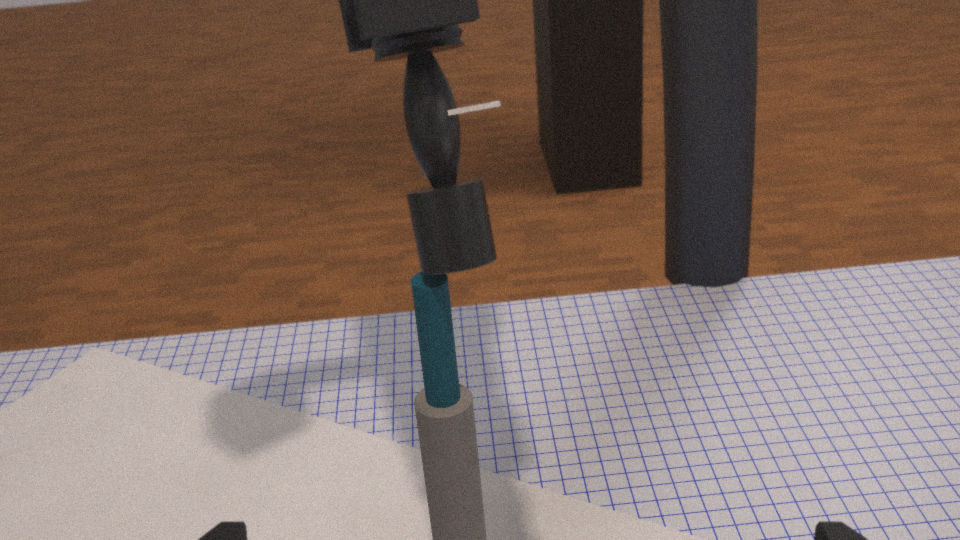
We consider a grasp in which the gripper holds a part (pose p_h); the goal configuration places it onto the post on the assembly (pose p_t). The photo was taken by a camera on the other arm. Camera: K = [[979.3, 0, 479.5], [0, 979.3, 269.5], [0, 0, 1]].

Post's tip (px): (429, 279)
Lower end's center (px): (459, 265)
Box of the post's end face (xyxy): [410, 269, 447, 288]
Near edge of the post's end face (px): (430, 288)
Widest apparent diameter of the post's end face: 37 px
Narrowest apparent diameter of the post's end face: 18 px
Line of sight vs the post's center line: 60.3 degrees
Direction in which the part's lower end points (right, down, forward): [0.18, 0.97, 0.16]
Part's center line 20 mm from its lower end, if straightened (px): (450, 180)
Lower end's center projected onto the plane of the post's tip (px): (460, 277)
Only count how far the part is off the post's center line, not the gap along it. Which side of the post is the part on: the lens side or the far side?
the lens side
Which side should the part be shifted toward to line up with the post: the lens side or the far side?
the far side
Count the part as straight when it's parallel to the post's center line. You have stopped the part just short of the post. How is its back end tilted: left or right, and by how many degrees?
Left, 4.6°
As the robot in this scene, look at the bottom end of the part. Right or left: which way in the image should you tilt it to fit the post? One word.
left
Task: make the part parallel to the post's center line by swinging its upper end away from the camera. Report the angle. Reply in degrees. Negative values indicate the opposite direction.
-20.3
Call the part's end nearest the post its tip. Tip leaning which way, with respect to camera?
Toward the camera.
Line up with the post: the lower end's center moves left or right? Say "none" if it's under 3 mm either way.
Left
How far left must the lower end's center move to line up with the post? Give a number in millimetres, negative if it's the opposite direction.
6.7
